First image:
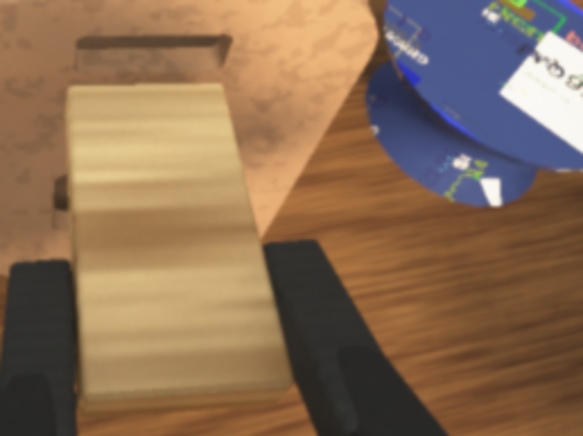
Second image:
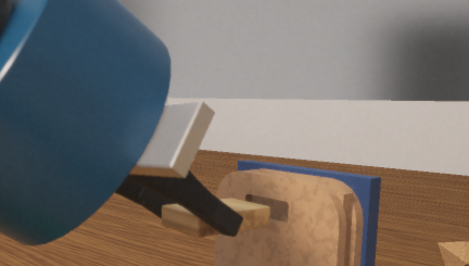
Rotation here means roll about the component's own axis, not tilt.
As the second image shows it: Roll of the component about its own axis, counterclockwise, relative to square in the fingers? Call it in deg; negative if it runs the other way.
-5
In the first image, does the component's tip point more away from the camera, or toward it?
Away
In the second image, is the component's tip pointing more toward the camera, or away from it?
Away
